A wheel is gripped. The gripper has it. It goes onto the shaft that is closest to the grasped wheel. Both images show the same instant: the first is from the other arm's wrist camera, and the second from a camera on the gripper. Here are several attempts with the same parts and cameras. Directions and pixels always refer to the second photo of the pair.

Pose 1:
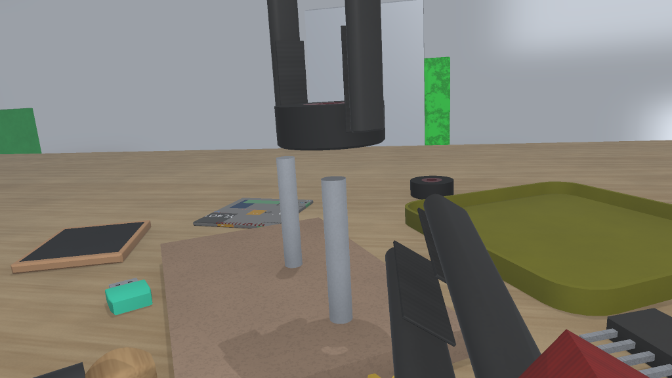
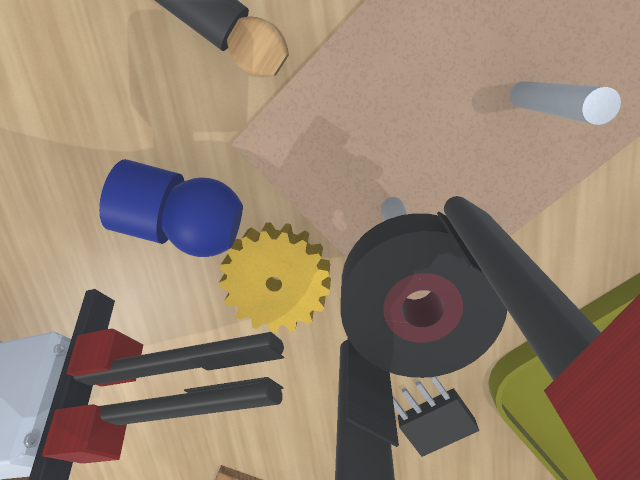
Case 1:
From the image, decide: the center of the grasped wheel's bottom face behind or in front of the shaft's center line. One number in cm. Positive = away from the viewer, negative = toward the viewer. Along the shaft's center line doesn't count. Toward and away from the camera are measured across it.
0.00
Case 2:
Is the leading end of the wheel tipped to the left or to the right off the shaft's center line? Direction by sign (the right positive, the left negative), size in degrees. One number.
0.0
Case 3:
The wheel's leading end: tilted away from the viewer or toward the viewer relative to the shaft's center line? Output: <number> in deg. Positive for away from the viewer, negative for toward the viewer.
0.0
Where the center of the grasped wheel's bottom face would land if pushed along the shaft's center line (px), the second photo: (409, 263)
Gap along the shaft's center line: 1.33 cm

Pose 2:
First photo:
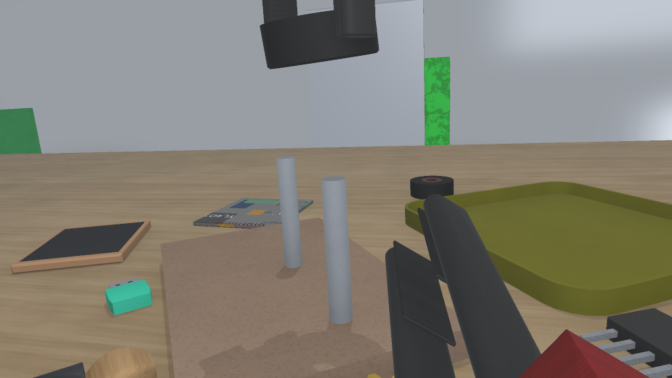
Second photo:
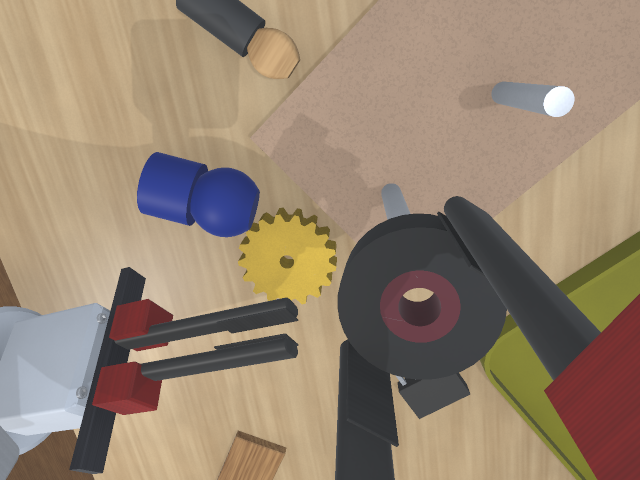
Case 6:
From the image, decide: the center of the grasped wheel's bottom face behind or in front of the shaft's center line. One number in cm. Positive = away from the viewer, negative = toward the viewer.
-0.11
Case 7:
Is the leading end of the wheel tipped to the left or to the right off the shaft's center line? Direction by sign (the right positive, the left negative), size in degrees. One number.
4.0
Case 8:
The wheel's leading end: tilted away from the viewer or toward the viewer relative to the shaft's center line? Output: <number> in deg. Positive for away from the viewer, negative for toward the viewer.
5.2
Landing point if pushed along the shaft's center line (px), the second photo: (400, 231)
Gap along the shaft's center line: 4.22 cm

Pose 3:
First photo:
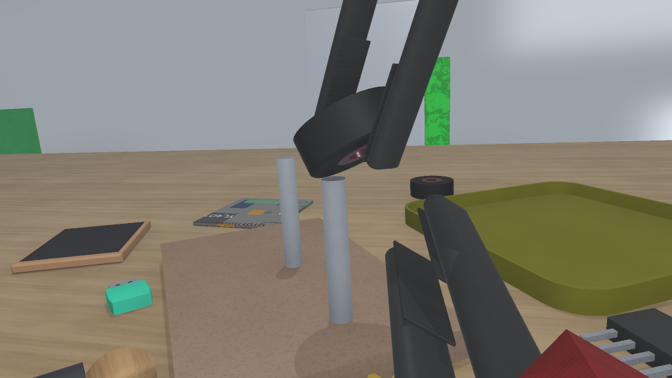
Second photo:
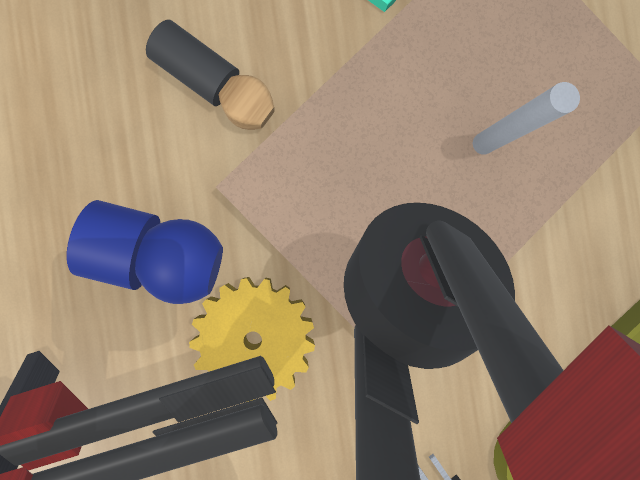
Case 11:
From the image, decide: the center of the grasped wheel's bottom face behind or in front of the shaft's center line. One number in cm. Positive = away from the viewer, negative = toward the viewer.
-0.12
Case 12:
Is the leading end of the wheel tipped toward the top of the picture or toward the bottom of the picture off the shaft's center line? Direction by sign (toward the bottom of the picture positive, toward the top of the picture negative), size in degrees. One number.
30.9
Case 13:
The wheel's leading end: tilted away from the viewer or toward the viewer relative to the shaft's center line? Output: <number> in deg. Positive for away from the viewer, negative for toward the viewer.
-6.3
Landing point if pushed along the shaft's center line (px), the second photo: (405, 291)
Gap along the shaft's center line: 1.01 cm
